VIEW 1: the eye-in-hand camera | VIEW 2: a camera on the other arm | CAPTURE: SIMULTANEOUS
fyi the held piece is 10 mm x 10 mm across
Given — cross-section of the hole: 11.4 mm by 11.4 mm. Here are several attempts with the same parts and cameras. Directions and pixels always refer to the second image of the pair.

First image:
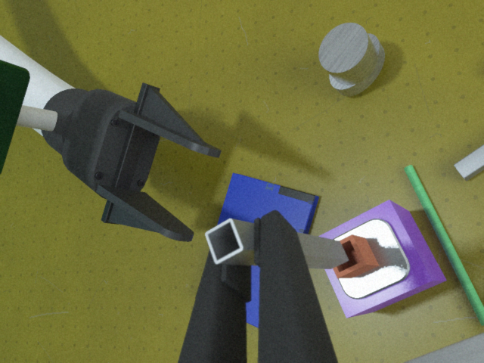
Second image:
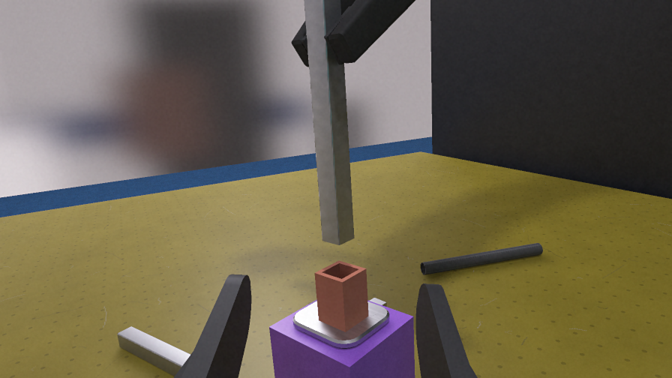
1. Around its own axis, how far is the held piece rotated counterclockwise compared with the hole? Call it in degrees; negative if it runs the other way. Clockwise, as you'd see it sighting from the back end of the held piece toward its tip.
0
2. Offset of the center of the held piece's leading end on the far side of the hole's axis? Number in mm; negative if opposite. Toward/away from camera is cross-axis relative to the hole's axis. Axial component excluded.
0.0
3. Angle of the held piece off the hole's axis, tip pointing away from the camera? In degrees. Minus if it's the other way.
0
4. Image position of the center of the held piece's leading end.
(338, 239)
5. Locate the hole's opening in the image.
(340, 270)

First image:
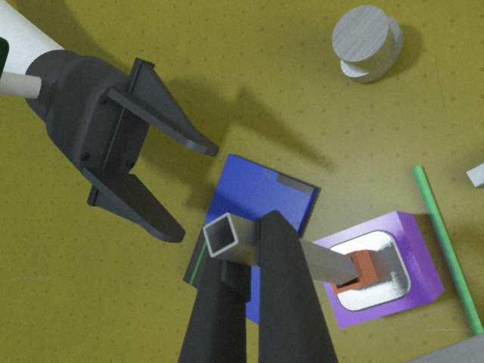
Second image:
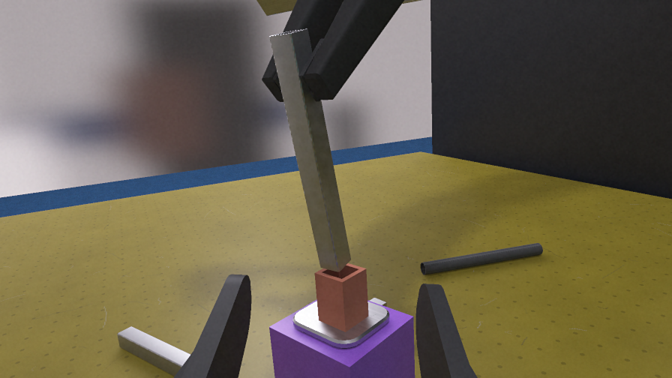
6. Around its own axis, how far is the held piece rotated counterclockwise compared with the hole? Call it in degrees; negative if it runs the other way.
6
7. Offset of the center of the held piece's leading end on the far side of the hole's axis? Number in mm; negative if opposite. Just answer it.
0.4
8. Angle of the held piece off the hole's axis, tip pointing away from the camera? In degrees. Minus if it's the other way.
9
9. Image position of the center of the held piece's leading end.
(335, 263)
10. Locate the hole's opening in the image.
(340, 270)

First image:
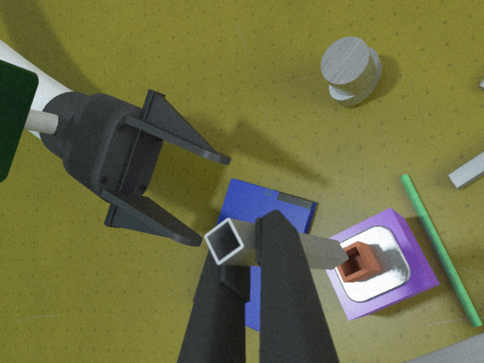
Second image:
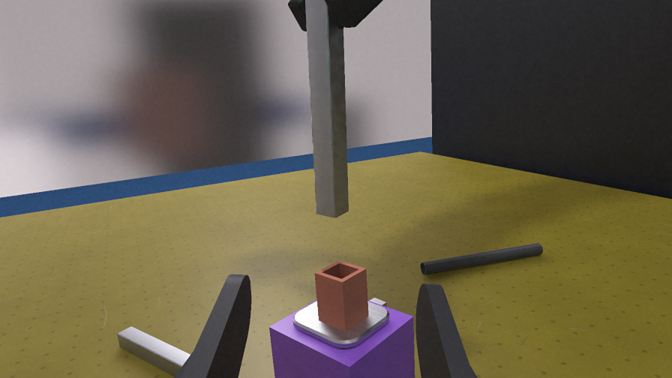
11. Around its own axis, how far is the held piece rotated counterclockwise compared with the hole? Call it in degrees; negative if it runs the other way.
7
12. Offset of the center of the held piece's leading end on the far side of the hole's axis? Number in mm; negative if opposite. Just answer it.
-1.4
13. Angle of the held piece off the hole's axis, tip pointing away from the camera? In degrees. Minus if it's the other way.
3
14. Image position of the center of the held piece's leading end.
(332, 212)
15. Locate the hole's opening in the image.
(340, 270)

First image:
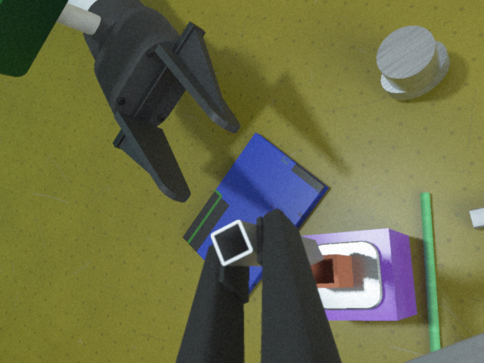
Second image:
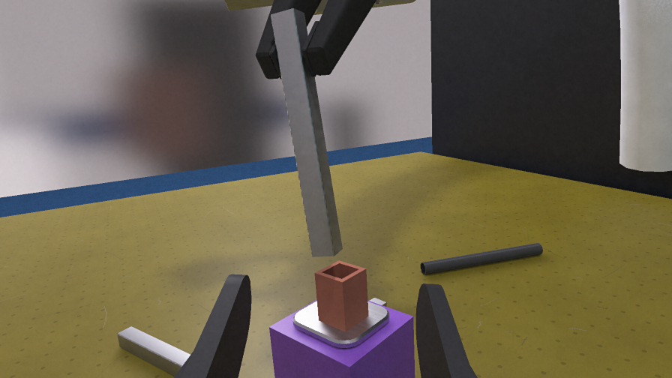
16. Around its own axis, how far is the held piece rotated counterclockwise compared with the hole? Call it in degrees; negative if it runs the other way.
22
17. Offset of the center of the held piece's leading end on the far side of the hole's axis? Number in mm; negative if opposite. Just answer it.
-6.3
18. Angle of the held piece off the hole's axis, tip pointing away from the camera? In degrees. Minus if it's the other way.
-7
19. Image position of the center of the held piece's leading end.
(327, 252)
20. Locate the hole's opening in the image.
(340, 270)

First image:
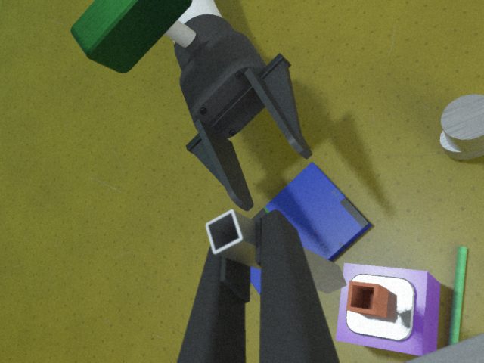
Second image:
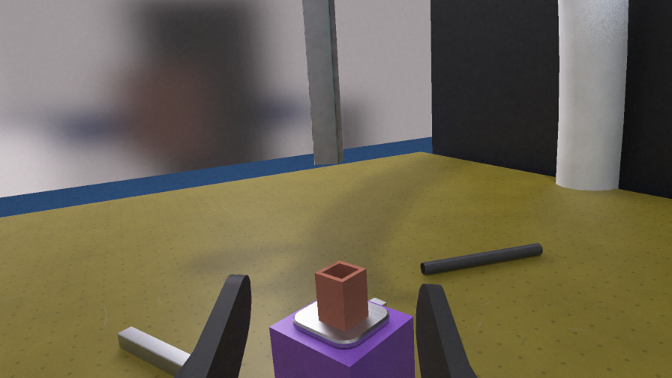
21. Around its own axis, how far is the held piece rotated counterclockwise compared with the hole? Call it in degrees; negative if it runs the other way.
30
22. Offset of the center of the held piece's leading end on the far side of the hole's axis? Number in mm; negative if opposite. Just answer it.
-1.9
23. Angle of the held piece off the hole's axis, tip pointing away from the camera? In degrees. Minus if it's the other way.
0
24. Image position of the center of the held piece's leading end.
(329, 161)
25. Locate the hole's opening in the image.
(340, 270)
